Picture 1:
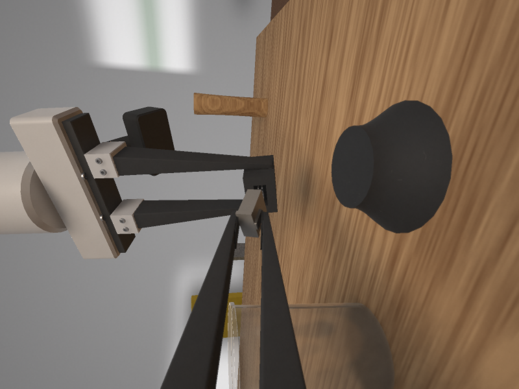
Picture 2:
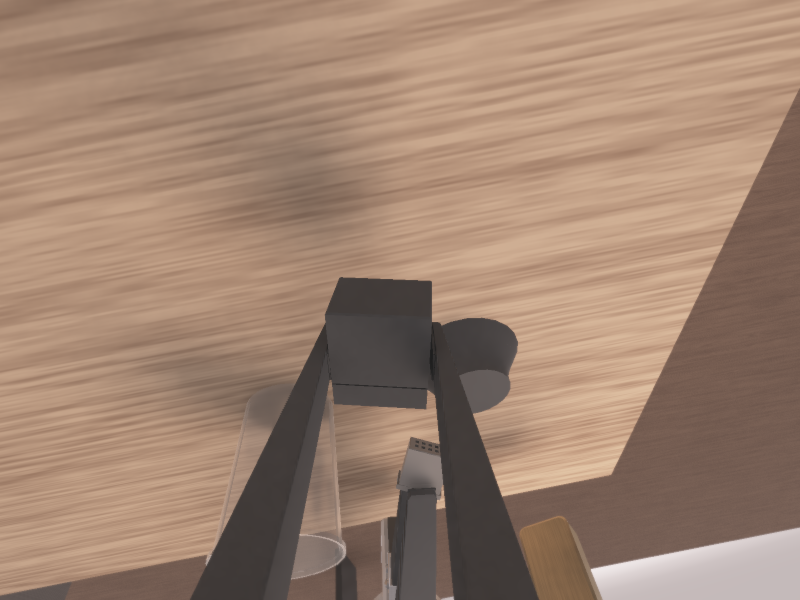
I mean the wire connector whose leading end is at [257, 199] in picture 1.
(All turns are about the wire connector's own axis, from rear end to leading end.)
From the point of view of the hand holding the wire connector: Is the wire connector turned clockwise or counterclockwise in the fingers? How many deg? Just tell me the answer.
counterclockwise, 14°

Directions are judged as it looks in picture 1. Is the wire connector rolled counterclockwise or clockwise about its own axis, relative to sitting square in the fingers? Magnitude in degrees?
counterclockwise, 14°

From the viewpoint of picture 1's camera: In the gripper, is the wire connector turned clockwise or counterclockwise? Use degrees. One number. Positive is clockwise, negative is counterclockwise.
-14

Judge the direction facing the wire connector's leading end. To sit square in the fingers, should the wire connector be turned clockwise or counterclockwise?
counterclockwise
